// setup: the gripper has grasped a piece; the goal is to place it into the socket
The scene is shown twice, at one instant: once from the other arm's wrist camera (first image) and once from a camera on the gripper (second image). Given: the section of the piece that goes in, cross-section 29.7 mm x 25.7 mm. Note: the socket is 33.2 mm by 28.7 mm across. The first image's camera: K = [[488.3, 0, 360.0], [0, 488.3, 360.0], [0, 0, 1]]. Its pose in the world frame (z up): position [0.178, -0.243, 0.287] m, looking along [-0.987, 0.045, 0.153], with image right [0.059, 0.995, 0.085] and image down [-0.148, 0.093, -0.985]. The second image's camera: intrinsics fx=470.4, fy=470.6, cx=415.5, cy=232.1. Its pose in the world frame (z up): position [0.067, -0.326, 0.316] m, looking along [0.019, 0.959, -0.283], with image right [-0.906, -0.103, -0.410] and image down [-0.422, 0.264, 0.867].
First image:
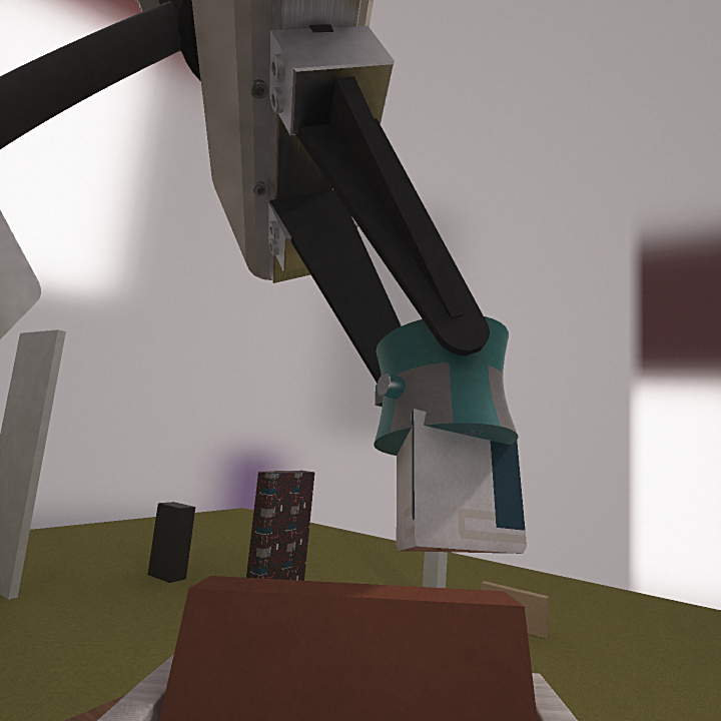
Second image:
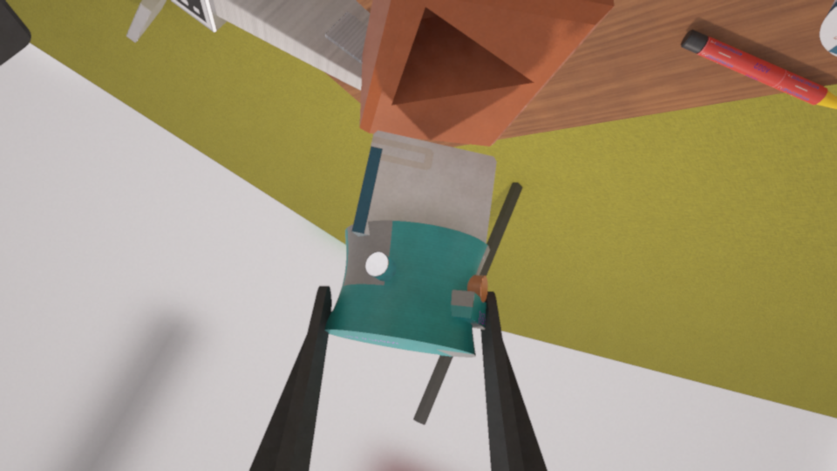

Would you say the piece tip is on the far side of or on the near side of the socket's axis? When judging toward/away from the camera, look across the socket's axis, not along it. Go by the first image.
Far side

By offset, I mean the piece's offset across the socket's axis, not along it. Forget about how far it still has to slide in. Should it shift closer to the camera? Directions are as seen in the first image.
Yes

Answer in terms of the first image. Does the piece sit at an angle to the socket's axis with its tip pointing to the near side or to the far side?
Far side

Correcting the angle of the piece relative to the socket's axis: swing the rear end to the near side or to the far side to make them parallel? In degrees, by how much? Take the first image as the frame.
Far side, 10°

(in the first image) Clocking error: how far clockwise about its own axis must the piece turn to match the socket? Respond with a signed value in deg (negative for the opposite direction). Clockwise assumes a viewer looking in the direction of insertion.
+35

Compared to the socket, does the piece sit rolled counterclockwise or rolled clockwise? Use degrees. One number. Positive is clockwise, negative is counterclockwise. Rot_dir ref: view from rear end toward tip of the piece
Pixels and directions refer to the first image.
-35

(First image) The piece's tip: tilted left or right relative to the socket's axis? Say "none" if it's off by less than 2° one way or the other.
none
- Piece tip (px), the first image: (445, 550)
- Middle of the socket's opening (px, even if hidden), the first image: (325, 592)
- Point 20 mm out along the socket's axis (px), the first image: (334, 491)
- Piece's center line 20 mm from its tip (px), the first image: (442, 454)
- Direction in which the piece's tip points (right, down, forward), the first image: [-0.04, 0.92, -0.39]
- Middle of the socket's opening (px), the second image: (450, 70)
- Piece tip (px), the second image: (430, 158)
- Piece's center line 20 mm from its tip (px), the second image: (417, 232)
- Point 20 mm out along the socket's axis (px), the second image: (451, 158)
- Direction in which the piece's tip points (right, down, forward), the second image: [0.17, -0.94, 0.31]
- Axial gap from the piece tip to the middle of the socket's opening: 9 mm
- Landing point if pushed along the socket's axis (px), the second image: (430, 125)
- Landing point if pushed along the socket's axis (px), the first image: (447, 600)

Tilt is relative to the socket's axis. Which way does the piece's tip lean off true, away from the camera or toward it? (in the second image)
Away

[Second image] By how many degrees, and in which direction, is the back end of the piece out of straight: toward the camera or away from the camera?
3°, toward the camera
